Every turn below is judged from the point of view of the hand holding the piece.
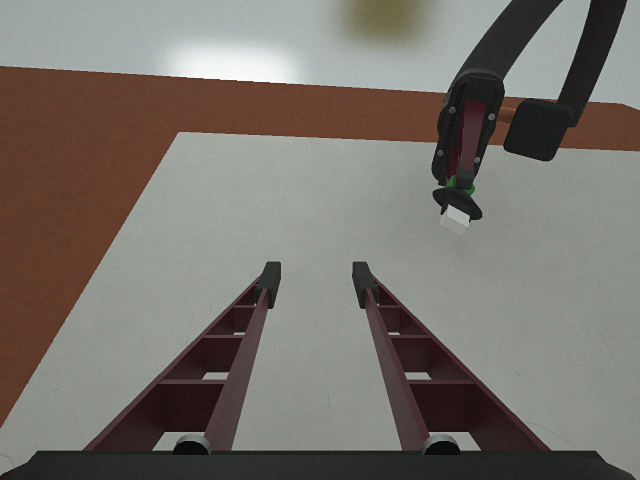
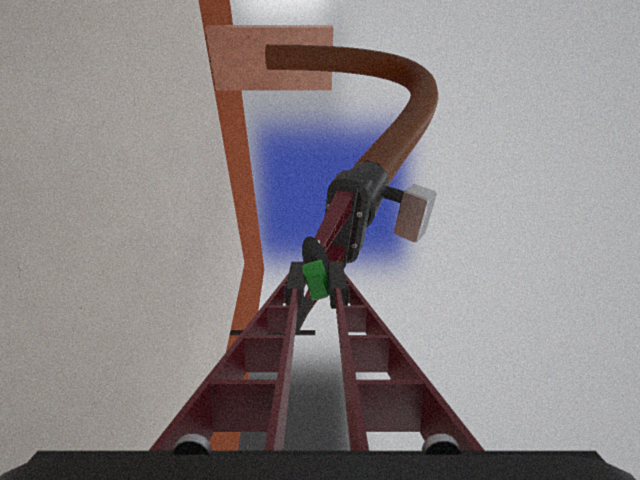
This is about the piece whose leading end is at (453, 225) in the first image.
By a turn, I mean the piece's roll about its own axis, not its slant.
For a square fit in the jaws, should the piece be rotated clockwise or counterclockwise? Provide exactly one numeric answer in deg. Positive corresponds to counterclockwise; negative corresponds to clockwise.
-17
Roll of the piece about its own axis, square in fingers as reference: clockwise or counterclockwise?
counterclockwise
